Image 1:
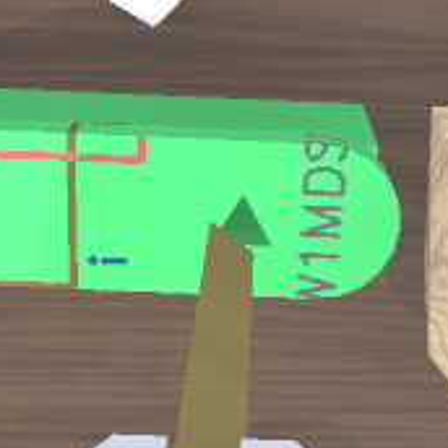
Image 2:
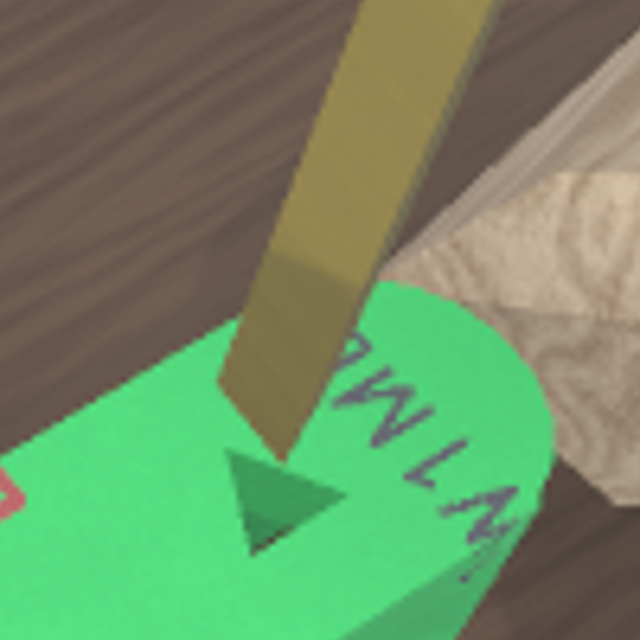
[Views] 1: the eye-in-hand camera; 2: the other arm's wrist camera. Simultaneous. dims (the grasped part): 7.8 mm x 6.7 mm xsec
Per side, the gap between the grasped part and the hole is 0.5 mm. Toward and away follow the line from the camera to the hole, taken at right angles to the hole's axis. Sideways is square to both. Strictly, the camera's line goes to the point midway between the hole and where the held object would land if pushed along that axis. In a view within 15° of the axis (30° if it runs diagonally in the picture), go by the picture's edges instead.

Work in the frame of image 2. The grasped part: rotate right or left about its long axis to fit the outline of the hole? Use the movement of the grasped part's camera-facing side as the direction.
left
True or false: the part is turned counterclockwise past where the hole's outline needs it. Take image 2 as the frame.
True
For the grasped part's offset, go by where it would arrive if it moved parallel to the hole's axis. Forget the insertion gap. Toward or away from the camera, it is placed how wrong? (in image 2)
Too much toward the camera
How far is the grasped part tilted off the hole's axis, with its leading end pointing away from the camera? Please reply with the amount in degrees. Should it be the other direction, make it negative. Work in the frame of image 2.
0
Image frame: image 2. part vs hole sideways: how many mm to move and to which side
2 mm, right
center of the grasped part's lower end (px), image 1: [222, 247]
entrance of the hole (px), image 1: [241, 228]
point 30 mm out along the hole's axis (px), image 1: [237, 313]
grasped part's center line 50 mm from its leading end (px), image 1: [199, 441]
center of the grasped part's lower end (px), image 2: [275, 411]
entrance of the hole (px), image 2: [275, 499]
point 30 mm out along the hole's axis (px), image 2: [397, 234]
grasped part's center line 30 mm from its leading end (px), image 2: [403, 113]
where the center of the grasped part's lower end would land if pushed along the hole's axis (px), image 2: [235, 503]
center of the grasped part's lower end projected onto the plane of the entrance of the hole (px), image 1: [225, 219]
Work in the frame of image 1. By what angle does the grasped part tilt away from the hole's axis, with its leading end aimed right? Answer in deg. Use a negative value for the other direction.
0
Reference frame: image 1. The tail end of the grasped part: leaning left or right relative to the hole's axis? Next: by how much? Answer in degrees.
0°
